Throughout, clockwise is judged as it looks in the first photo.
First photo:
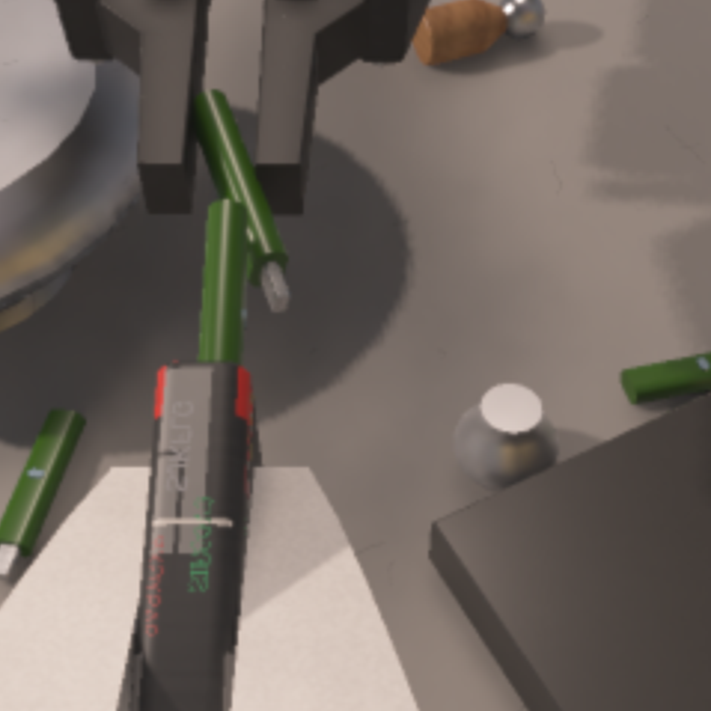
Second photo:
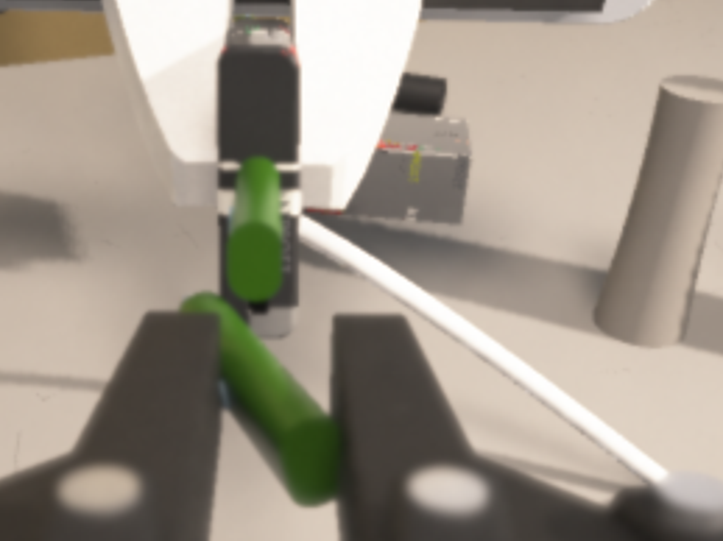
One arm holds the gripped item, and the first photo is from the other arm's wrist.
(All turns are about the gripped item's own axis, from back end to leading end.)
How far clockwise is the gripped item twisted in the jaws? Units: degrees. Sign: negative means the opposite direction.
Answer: 13.3
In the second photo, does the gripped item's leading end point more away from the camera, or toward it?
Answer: away
